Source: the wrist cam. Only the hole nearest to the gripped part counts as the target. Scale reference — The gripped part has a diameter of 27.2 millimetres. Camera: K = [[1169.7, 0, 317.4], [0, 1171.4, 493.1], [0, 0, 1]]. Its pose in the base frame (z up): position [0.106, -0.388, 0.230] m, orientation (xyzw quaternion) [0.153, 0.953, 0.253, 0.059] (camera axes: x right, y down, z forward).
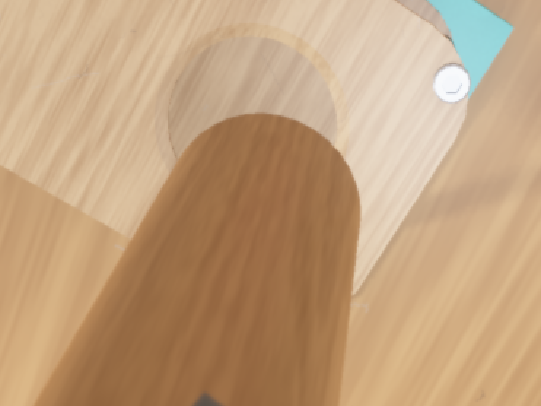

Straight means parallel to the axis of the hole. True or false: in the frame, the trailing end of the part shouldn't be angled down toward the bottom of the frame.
True
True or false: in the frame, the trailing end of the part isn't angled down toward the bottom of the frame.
False
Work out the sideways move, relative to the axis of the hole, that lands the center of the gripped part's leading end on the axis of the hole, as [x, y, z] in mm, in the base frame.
[2.8, -5.3, 0.0]
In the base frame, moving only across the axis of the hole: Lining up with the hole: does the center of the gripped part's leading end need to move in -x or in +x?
+x
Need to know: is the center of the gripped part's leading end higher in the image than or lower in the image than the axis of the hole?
Lower
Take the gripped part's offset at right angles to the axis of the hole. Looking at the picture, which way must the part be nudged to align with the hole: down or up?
Up
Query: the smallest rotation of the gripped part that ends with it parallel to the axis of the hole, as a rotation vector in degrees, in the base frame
[1, -3, 0]
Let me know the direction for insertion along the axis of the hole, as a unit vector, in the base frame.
[0.00, 0.00, -1.00]
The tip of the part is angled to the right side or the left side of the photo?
It is angled to the right side.
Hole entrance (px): (251, 127)
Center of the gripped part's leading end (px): (263, 212)
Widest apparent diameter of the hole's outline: 176 px
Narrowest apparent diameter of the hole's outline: 168 px
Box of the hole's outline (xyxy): [167, 37, 336, 211]
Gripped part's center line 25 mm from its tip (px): (241, 279)
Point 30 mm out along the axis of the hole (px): (234, 176)
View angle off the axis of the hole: 14°
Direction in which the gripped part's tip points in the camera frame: [0.07, -0.53, 0.85]
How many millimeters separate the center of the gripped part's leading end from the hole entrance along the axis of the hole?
Hard to tell when looking along the axis: roughly 19 to 40 mm. A look from the side would help.
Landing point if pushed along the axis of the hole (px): (278, 153)
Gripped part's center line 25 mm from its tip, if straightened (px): (248, 273)
